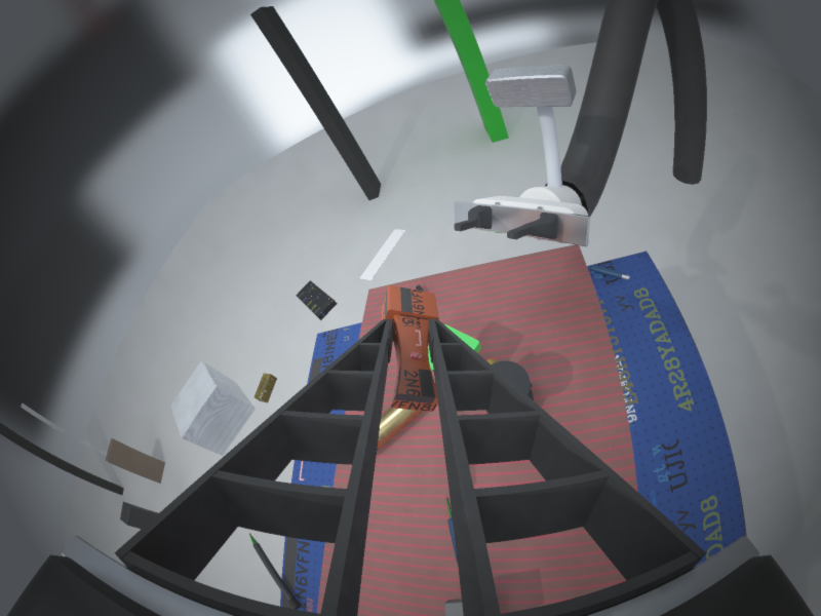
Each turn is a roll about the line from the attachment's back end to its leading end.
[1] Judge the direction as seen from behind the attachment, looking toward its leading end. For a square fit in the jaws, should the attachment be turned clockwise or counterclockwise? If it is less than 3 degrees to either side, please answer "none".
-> counterclockwise
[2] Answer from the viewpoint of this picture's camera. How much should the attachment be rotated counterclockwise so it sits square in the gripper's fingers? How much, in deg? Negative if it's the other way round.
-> 15
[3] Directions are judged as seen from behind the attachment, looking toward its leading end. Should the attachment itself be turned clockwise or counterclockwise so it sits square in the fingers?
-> counterclockwise
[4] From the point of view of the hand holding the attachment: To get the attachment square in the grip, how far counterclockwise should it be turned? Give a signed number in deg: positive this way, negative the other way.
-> 15
